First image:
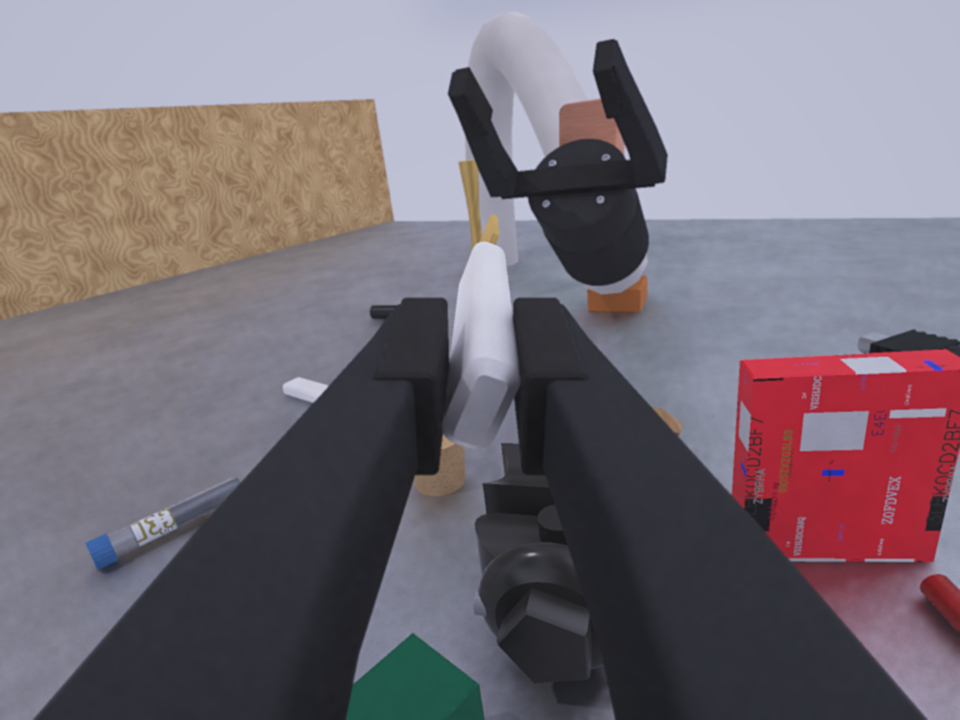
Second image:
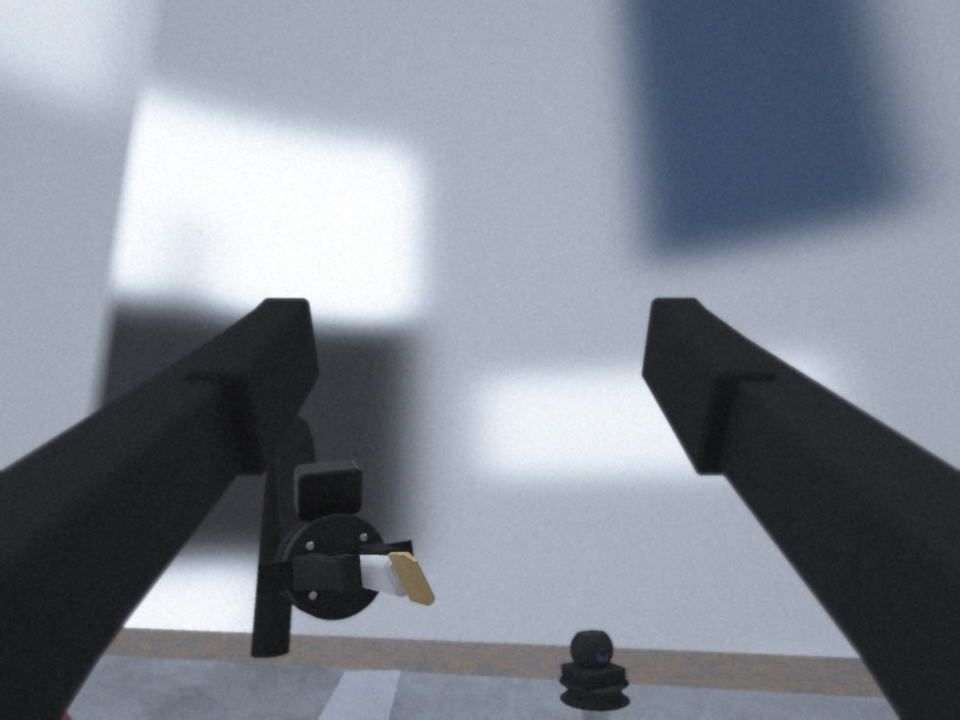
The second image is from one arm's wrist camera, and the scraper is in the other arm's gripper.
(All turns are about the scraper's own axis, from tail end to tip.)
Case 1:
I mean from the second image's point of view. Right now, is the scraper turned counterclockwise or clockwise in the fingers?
Counterclockwise
